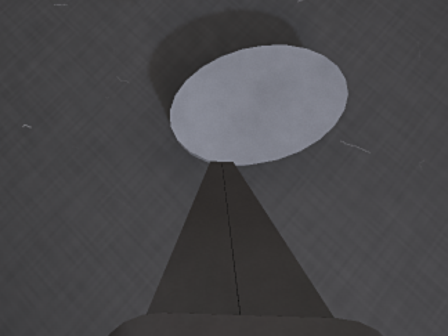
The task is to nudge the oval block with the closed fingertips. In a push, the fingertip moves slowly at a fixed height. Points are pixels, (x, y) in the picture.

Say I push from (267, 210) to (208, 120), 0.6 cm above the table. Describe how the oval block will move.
It slides, and turns clockwise by about 30° (seen from above).
